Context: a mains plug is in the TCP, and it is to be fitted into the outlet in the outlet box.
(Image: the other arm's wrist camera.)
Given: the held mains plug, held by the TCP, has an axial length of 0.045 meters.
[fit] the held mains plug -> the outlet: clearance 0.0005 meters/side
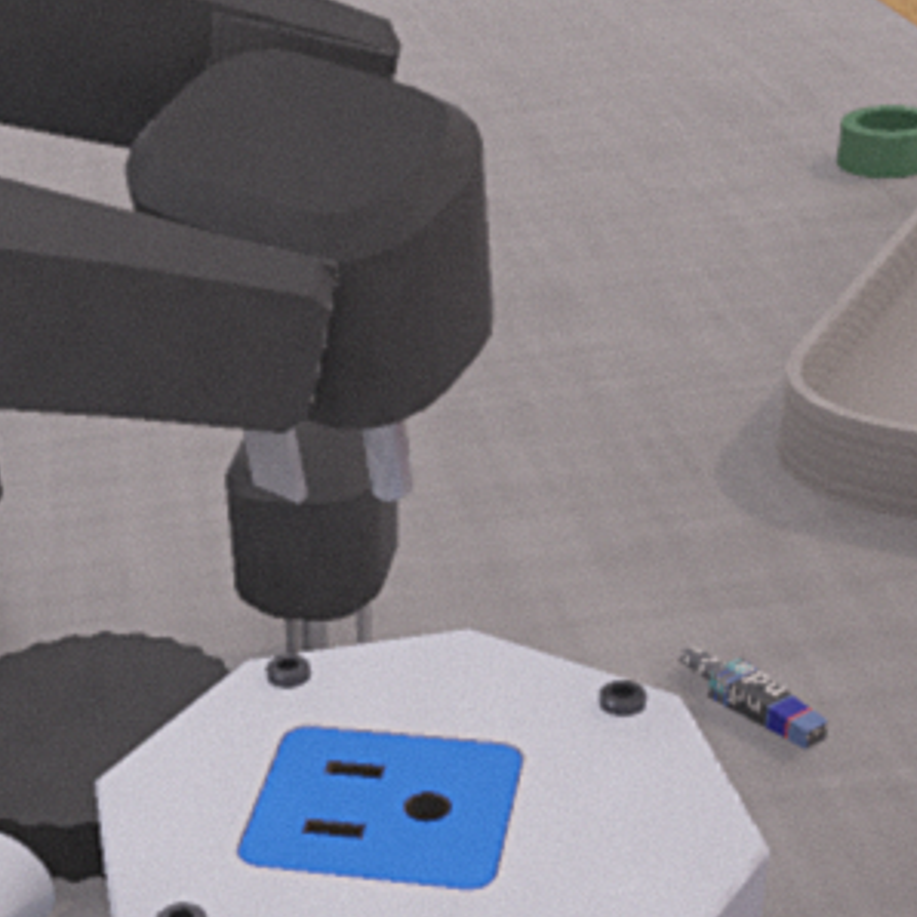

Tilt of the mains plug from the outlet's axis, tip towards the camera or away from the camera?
Away
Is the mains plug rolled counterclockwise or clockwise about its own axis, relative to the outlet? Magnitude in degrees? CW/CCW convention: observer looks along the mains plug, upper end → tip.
Clockwise, 24°
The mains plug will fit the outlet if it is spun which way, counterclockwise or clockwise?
counterclockwise
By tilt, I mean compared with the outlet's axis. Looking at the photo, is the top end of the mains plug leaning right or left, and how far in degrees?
Left, 5°
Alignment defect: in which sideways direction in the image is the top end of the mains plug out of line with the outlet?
Left
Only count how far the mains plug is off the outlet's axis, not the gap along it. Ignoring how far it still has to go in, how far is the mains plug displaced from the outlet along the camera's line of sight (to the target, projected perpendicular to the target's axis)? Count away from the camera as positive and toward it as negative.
-2.4 mm
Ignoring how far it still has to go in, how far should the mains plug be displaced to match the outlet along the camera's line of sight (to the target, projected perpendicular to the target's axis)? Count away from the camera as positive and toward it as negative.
+2.4 mm
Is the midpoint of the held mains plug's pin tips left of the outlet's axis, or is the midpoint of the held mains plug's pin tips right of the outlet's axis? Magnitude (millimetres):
Left, 2.3 mm
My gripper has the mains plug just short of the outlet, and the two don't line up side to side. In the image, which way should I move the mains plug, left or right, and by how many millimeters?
Right, 2.3 mm
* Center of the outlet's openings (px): (383, 802)
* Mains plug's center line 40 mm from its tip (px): (302, 171)
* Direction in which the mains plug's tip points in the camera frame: [0.18, 0.56, 0.81]
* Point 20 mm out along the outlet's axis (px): (378, 675)
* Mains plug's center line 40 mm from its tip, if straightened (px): (334, 107)
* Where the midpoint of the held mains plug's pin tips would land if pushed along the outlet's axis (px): (365, 814)
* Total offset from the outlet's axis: 3.3 mm
